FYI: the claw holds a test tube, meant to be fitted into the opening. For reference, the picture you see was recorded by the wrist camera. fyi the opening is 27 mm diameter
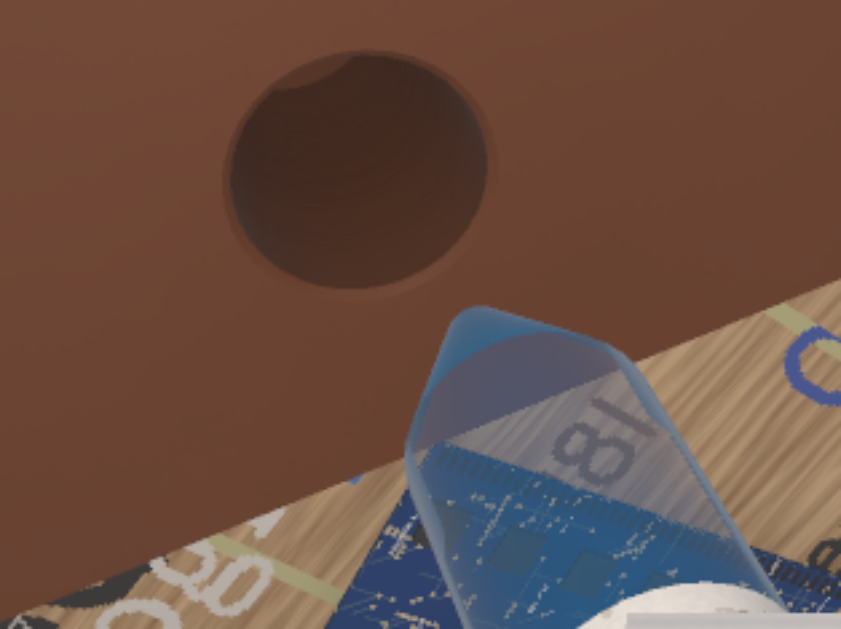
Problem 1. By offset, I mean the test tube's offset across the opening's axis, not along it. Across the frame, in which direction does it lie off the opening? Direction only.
right
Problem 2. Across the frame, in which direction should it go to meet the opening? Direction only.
left
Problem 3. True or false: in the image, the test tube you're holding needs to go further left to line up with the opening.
True
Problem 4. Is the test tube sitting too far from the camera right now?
Yes
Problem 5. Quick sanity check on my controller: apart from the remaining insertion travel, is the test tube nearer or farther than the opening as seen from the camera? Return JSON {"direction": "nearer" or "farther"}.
{"direction": "farther"}
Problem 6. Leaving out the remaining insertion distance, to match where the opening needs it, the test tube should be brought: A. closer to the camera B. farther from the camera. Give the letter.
A
